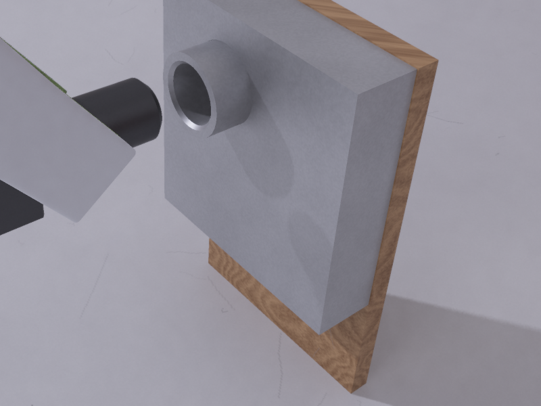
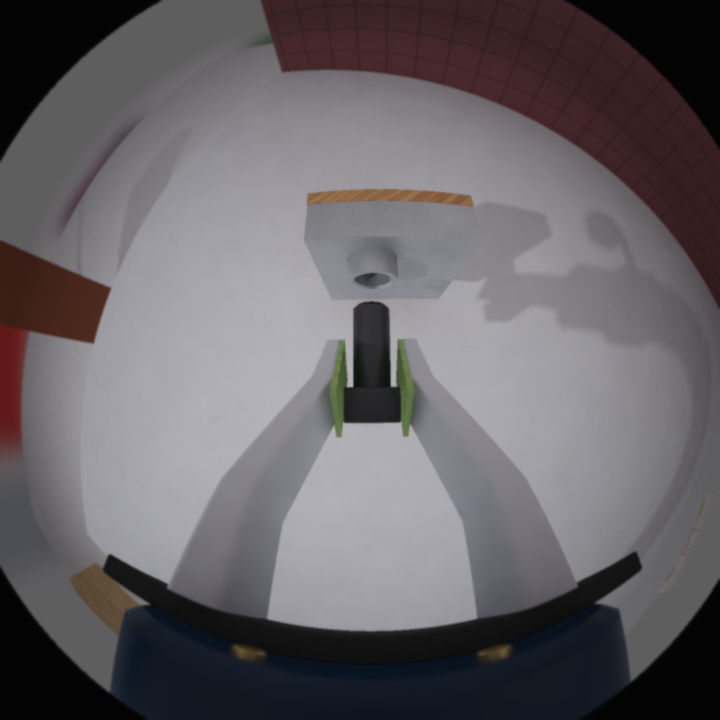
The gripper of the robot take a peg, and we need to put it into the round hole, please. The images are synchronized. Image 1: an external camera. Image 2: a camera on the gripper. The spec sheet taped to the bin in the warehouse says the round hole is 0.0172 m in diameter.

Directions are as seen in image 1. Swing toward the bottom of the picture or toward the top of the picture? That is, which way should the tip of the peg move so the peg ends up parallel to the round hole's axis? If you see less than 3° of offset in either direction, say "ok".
ok
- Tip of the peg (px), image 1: (148, 106)
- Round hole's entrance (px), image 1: (188, 96)
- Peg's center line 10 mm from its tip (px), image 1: (114, 118)
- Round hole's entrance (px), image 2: (372, 281)
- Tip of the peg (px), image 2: (371, 305)
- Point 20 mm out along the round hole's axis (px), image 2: (373, 322)
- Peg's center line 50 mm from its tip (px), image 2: (372, 416)
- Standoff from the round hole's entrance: 12.2 mm
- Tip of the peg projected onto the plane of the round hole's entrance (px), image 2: (370, 281)
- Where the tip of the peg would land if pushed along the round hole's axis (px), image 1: (186, 92)
